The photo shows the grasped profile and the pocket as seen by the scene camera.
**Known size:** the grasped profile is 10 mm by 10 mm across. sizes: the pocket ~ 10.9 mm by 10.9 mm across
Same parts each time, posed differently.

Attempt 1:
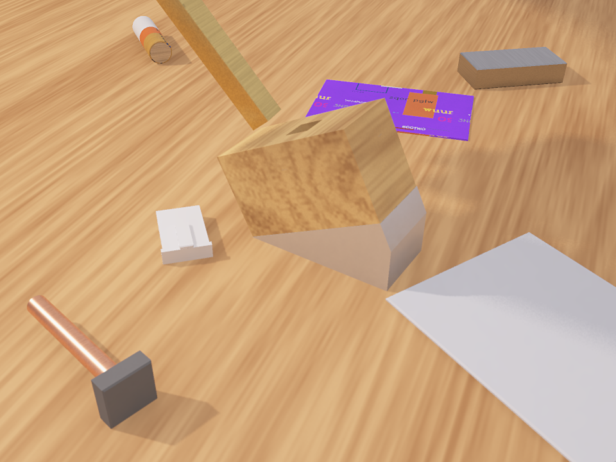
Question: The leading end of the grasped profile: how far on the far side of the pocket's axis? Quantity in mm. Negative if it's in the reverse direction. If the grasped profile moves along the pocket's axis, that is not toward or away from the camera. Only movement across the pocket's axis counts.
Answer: 11.3

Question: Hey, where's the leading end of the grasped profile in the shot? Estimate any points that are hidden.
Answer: [267, 119]

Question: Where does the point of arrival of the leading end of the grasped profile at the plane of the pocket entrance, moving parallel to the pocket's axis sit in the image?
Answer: [273, 134]

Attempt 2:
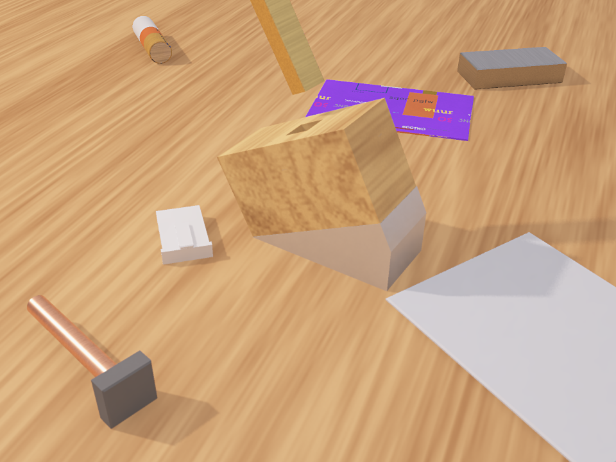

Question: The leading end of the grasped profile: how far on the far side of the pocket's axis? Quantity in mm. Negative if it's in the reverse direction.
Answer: 8.5

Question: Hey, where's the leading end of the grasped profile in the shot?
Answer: [308, 88]

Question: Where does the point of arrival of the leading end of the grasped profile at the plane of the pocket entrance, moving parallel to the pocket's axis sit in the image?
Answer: [319, 116]

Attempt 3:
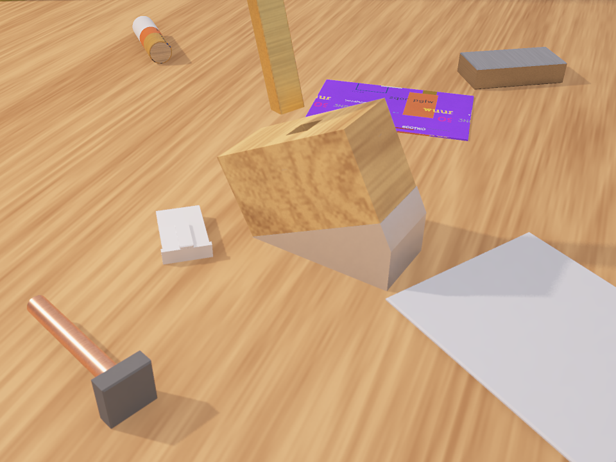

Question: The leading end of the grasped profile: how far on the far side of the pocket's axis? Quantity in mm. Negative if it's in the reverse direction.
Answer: 3.2

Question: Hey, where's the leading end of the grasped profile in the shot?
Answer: [287, 107]

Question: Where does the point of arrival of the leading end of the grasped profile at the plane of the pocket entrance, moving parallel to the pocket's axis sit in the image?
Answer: [296, 129]

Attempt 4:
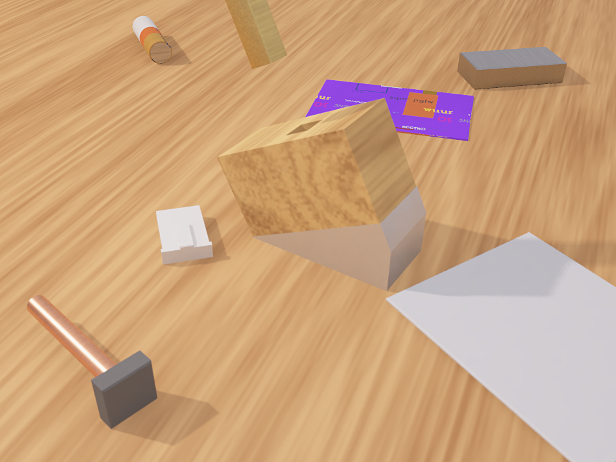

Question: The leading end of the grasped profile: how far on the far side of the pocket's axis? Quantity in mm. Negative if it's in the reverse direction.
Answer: -3.0

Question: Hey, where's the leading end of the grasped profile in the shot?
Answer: [269, 62]

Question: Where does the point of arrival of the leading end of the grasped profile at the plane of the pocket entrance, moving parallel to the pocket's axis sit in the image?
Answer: [298, 131]

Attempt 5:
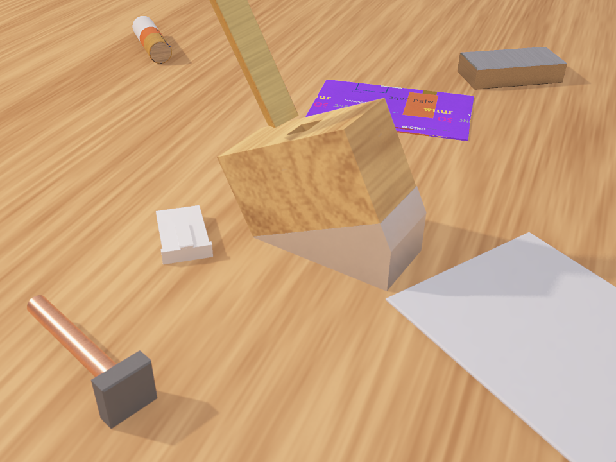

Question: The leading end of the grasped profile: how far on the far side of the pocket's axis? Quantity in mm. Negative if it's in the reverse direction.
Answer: -6.6

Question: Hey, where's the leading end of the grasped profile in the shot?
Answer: [283, 120]

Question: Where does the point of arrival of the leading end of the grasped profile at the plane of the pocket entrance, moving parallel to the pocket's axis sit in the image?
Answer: [290, 137]

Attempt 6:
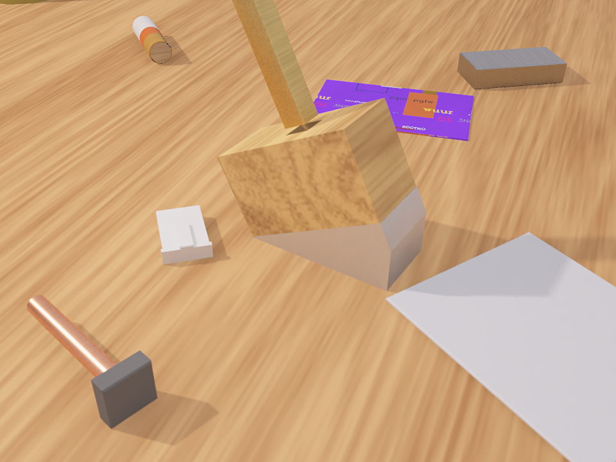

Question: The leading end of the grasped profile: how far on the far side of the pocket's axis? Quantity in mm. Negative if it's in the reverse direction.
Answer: 0.0

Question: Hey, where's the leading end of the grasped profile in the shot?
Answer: [301, 121]

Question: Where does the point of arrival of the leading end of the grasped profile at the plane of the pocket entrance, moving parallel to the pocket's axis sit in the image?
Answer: [304, 127]
